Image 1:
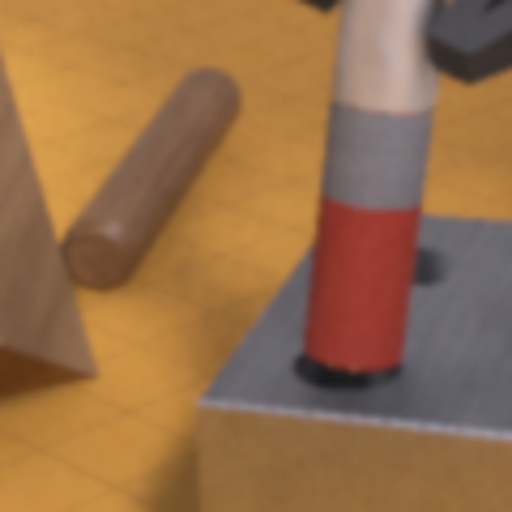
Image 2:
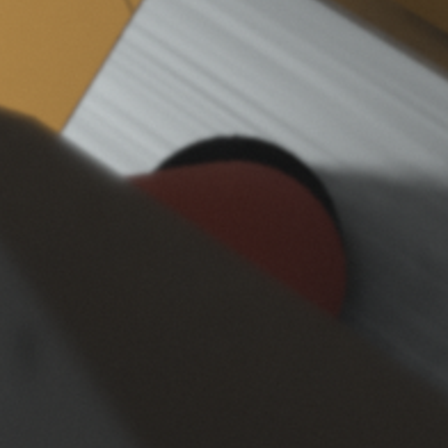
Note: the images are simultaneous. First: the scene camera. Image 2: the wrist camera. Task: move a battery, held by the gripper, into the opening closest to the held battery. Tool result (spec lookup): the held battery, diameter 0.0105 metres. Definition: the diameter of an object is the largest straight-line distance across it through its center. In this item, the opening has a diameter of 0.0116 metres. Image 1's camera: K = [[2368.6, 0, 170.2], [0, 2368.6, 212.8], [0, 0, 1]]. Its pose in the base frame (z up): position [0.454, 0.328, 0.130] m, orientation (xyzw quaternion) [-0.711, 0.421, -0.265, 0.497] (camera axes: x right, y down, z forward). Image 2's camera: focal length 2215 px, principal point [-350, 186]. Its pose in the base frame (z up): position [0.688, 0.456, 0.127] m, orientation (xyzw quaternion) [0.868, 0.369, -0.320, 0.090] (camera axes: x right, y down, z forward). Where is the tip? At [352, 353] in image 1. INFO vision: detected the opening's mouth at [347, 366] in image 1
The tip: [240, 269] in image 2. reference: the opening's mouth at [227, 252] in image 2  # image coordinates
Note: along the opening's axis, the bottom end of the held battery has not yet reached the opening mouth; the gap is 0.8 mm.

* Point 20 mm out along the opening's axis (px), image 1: [344, 185]
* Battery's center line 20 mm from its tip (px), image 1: [374, 169]
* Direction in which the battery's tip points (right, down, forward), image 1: [-0.09, 0.95, 0.30]
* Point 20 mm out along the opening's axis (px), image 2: [26, 224]
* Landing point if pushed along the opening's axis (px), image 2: [247, 270]
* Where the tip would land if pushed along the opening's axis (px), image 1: [352, 361]

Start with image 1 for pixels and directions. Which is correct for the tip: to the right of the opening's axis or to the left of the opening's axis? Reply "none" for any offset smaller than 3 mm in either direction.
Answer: none

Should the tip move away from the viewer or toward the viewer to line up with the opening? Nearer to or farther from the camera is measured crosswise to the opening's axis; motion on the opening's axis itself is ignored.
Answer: Toward

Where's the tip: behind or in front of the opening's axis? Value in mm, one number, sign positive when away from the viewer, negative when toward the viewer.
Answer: 1.3

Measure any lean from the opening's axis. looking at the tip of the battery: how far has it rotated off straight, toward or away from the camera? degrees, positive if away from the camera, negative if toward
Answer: -4.3°

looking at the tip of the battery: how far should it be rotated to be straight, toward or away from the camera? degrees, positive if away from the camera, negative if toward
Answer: +4.3°
